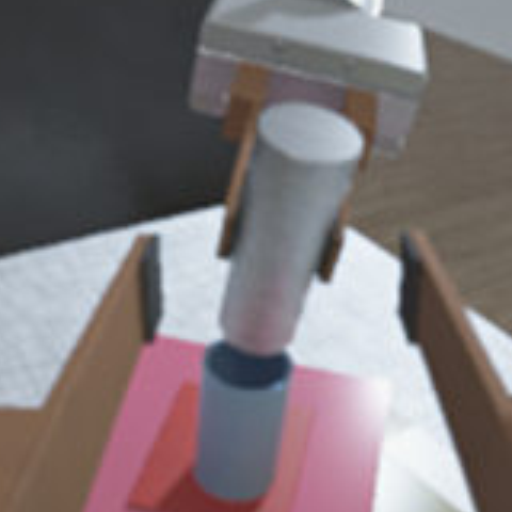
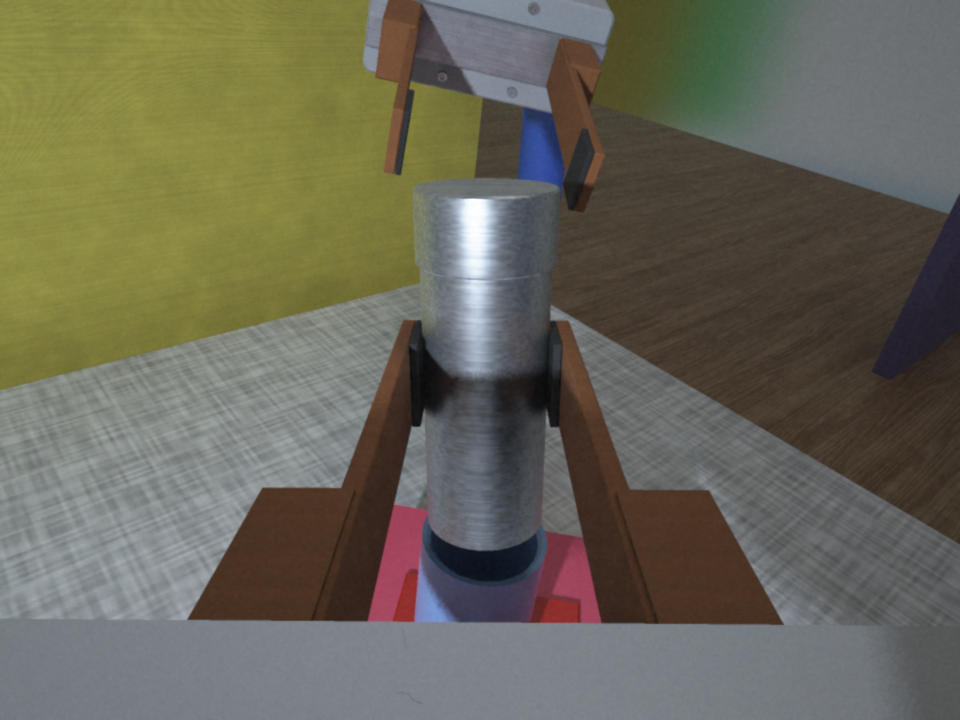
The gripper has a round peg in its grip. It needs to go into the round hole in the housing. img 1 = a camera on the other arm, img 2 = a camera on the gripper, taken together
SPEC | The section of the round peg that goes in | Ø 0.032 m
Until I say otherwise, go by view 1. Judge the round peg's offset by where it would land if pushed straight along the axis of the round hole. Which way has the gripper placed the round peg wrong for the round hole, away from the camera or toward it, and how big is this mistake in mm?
Away from the camera, 6.3 mm.
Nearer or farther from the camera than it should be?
farther
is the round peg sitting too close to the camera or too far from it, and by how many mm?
too far from the camera, 6.3 mm
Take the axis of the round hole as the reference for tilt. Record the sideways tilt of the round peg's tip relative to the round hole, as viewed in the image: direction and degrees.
Left, 6°
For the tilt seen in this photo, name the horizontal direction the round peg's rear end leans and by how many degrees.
Right, 6°
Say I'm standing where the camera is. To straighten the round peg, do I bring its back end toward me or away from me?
Away
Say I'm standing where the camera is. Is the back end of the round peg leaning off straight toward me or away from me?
Toward
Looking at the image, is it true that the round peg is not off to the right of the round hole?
No
